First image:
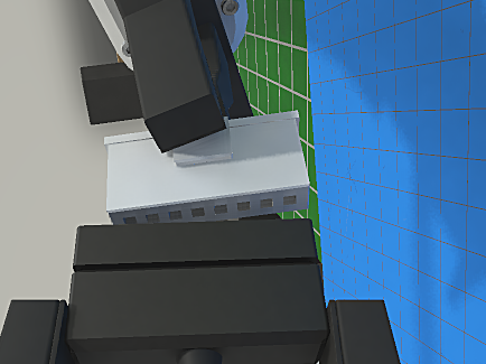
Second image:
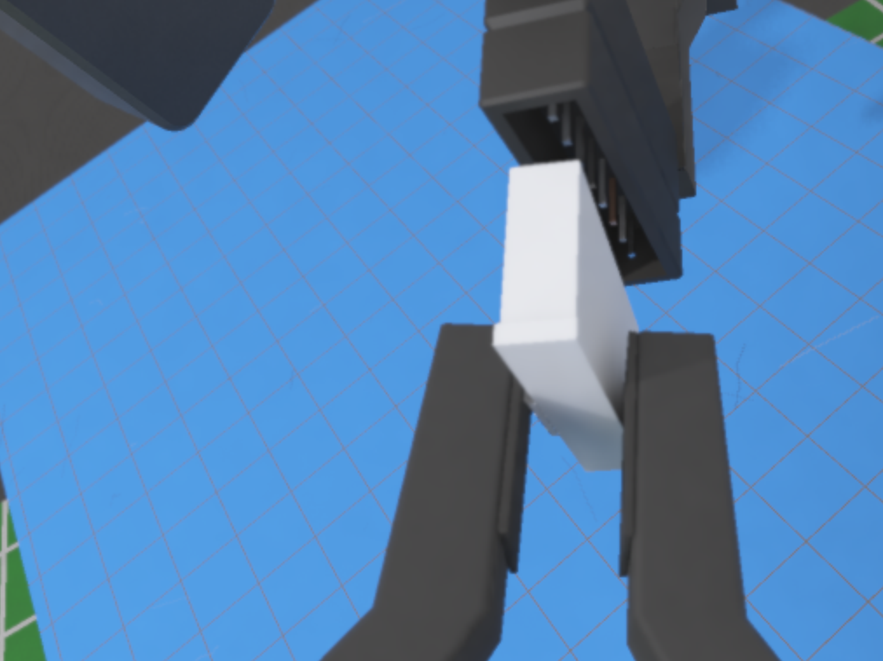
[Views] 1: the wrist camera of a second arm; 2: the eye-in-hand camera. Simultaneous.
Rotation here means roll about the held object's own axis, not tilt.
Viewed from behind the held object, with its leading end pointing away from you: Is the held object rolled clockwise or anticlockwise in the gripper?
anticlockwise
